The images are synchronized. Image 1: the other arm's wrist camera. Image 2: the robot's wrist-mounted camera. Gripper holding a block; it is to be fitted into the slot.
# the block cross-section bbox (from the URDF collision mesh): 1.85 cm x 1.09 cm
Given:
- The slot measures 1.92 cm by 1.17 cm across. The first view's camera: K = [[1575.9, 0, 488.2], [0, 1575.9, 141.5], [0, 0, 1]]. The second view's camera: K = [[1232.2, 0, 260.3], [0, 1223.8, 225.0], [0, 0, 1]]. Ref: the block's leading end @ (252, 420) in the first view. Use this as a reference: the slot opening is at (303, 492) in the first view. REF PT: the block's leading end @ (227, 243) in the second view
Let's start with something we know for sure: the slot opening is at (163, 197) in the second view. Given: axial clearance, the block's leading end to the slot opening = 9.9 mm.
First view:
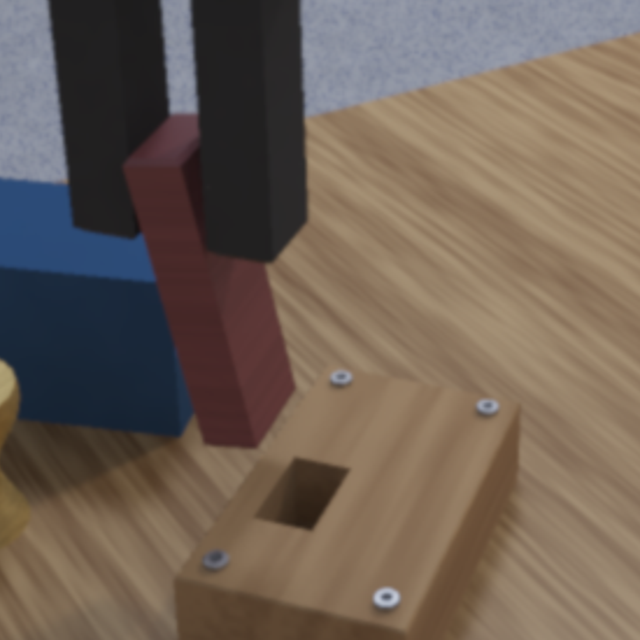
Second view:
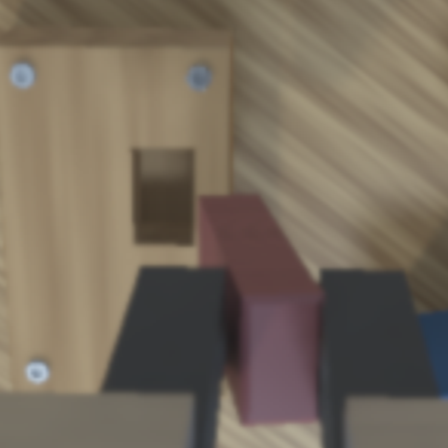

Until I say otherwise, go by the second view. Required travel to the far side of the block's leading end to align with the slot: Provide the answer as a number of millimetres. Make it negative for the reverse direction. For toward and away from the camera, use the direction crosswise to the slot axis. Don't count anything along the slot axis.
-3

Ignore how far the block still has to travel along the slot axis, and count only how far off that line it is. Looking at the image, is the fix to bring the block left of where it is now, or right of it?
The fix is to bring it left.

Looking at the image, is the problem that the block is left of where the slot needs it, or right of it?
It's right of it.

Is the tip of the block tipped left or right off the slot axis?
Left

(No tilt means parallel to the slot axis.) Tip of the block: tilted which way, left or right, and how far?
8° to the left

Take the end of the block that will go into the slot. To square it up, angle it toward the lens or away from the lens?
Toward the lens

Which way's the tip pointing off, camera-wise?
Away from the camera.

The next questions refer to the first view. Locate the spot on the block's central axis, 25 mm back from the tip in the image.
(222, 309)

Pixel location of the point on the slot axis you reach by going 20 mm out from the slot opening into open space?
(300, 403)

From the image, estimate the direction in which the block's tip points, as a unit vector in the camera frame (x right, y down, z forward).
[0.15, 0.88, 0.45]

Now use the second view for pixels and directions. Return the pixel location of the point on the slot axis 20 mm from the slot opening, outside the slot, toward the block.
(153, 232)

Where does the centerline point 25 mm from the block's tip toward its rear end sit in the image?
(246, 283)

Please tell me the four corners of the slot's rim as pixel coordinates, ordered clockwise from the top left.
(131, 147), (194, 148), (195, 246), (133, 245)

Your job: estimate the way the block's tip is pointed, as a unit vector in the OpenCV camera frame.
[-0.15, -0.25, 0.96]

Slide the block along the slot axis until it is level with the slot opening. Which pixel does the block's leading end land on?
(229, 225)

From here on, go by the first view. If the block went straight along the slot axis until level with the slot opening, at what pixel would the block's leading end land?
(254, 463)
